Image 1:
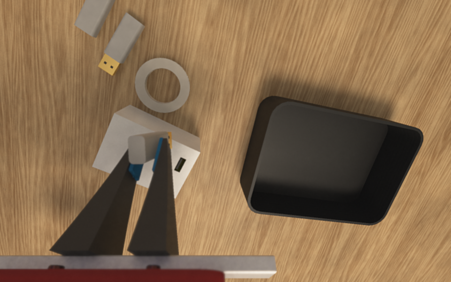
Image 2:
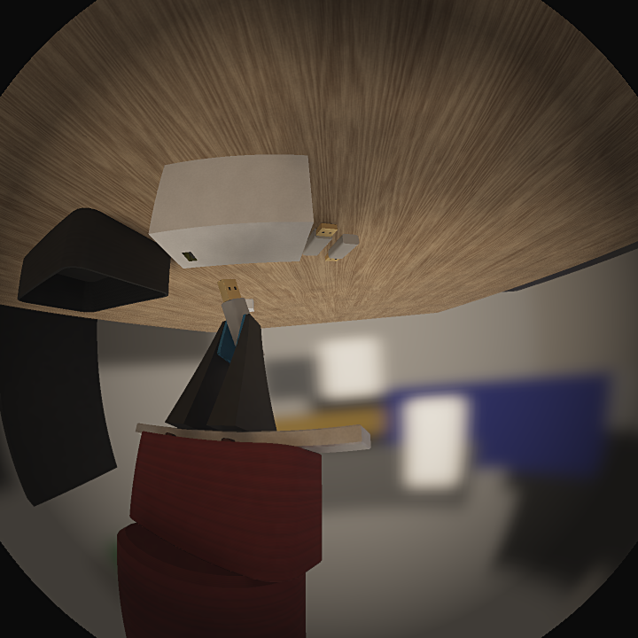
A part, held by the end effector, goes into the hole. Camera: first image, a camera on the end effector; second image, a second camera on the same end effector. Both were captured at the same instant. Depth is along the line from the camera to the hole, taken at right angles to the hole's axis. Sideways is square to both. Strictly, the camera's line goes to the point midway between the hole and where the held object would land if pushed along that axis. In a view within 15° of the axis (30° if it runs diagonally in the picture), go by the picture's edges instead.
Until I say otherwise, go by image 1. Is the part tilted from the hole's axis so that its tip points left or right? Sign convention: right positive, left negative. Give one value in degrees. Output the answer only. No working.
15
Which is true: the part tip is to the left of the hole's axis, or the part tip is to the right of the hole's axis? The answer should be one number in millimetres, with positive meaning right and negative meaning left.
-12.6
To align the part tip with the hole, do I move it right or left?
Right
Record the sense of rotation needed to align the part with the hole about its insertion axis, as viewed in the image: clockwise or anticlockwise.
clockwise
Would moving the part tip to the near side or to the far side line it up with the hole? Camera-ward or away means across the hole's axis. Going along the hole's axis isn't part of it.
Far side
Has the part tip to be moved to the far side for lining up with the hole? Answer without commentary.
Yes
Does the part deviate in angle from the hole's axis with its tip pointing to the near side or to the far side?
Far side
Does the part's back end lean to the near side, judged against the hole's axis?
Yes
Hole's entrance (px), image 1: (180, 164)
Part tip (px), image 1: (168, 140)
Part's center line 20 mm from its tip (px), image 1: (157, 143)
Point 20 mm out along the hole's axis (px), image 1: (177, 177)
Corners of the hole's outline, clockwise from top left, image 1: (180, 156), (186, 159), (179, 172), (173, 170)
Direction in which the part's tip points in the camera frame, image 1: [0.09, -0.10, 0.99]
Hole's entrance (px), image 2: (189, 256)
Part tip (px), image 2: (226, 280)
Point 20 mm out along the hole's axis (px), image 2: (188, 296)
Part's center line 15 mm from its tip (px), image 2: (234, 305)
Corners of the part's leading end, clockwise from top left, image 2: (216, 282), (222, 278), (235, 278), (229, 281)
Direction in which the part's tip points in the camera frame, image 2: [-0.33, -0.94, -0.05]
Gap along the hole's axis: 8.5 mm
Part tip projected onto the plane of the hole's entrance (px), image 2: (226, 265)
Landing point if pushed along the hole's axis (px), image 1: (170, 136)
